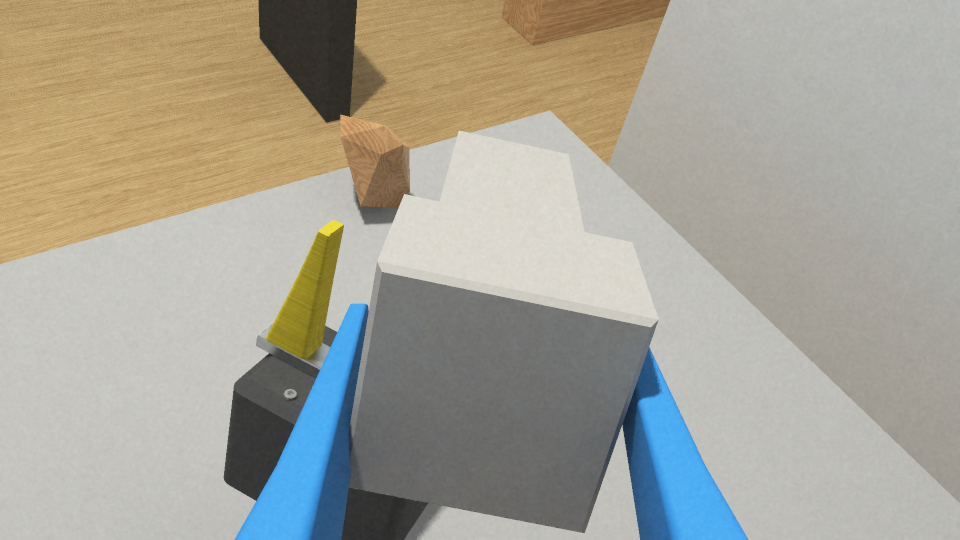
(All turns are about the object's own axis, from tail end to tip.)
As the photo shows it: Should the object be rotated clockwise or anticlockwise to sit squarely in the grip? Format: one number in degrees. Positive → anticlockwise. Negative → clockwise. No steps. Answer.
12
